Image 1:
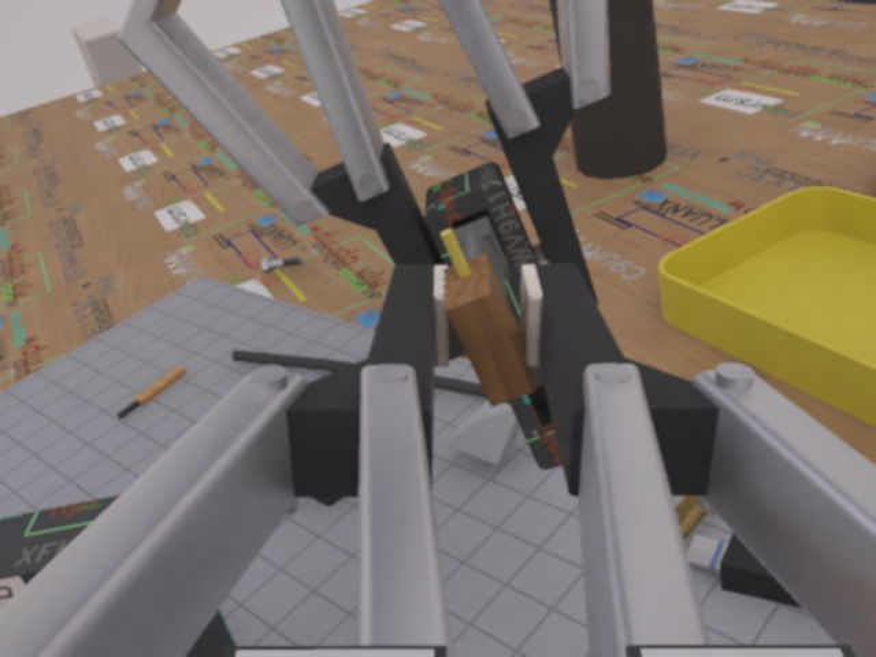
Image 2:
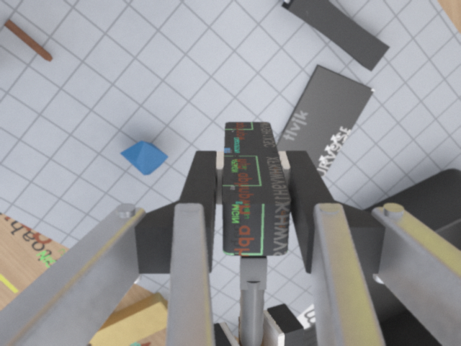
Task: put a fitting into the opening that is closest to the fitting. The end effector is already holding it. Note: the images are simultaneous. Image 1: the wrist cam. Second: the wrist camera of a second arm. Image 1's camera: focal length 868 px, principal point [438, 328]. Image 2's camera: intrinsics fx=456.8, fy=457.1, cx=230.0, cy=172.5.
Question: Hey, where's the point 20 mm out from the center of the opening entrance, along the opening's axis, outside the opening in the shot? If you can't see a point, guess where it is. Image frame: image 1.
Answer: [482, 273]
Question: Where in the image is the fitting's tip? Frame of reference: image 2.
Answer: [253, 248]
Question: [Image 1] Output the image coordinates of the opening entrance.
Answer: [478, 238]
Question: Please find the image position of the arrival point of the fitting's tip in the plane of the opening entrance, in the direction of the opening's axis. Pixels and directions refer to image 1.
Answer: [478, 238]
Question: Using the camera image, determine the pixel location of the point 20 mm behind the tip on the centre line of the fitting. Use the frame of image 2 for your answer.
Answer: [251, 303]
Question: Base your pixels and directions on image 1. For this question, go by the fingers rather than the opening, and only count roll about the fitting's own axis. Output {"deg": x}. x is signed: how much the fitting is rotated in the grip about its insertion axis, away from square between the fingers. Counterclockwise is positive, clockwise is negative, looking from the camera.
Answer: {"deg": 23}
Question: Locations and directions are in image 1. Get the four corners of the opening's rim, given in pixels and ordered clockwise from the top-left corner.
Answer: [451, 223], [486, 208], [505, 252], [470, 266]
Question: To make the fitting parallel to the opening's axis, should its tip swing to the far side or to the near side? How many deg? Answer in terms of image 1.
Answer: 0°
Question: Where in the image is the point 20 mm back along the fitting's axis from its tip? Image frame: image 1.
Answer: [483, 281]
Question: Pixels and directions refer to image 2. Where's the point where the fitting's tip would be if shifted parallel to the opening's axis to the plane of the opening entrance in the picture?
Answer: [253, 236]
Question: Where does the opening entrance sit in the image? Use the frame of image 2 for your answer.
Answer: [253, 236]
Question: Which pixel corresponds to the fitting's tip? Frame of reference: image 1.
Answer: [479, 244]
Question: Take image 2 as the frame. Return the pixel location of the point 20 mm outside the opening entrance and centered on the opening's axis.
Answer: [252, 292]
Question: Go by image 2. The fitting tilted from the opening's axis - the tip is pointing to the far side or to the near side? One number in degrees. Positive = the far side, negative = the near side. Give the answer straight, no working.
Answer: 0
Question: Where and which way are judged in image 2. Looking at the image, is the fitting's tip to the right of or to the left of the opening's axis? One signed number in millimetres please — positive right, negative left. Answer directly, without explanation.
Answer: 0
